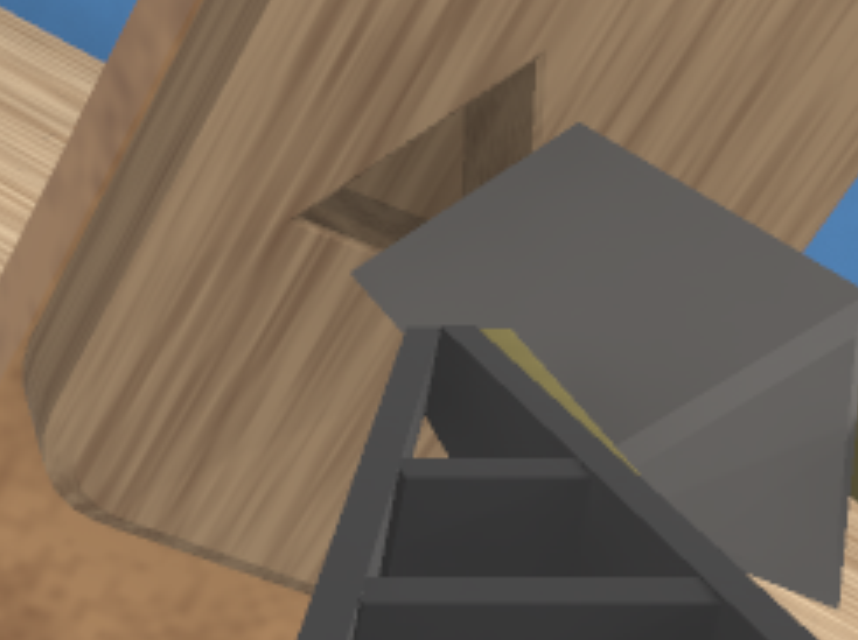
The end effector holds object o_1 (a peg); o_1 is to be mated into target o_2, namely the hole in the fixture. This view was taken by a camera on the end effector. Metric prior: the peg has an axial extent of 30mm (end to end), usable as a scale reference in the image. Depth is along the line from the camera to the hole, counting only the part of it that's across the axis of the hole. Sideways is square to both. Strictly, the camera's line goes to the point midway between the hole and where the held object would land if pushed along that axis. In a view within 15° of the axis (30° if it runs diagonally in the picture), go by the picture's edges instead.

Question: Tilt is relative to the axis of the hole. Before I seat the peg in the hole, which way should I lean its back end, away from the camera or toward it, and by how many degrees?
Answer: Away from the camera, by 5 degrees.
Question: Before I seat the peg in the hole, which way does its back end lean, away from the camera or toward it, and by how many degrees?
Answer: Toward the camera, by 5 degrees.
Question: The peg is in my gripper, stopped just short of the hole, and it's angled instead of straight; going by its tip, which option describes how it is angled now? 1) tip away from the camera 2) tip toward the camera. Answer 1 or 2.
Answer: 1
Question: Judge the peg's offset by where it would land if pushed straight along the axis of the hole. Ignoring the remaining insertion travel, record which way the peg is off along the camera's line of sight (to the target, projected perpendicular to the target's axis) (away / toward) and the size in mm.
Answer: Away, 2 mm
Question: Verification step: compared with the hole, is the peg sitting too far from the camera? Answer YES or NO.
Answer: YES
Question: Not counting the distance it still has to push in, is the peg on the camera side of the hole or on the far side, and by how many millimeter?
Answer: On the far side, 2 mm.
